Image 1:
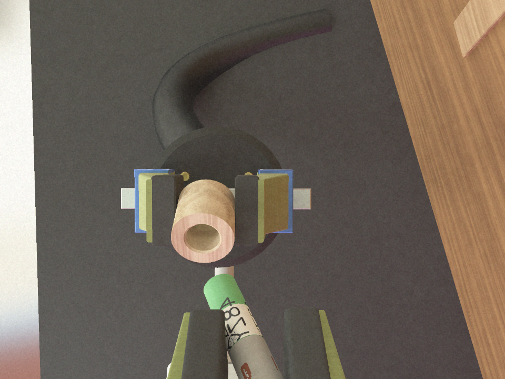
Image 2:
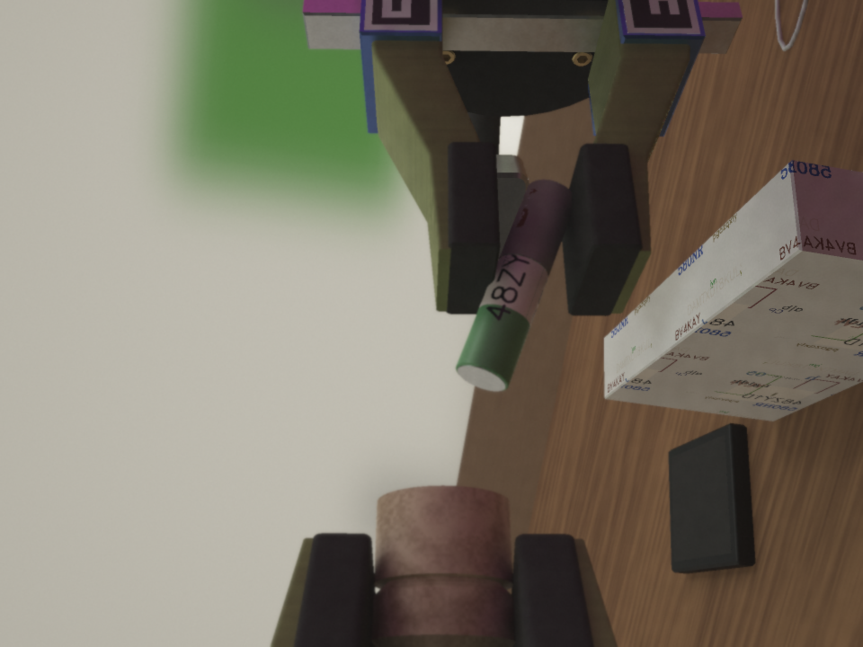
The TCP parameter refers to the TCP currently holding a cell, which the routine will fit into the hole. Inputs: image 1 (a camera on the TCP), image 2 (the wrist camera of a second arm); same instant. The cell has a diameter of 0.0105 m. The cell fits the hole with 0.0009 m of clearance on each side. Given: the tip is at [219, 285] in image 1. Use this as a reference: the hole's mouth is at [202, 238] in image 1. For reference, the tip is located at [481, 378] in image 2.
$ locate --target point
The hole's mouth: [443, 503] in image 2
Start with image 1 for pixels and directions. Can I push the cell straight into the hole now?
Not yet. Tilt the cell's rear end 21 degrees to the left, pivoting on its tip. Move the cell 7 mm to the left and 1 mm further from the camera. Then guide it straight in.
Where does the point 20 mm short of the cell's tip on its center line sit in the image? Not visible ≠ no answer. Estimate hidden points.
[241, 334]
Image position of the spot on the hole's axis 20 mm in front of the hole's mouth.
[197, 278]
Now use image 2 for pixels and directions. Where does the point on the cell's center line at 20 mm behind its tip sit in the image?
[515, 289]
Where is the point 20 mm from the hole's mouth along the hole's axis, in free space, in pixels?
[443, 395]
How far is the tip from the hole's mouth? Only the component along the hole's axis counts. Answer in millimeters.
23 mm
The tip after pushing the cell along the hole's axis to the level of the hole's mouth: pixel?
[484, 504]
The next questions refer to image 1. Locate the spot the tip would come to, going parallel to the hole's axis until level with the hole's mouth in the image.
[222, 238]
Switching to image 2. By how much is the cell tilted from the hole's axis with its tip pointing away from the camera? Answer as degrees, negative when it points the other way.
1
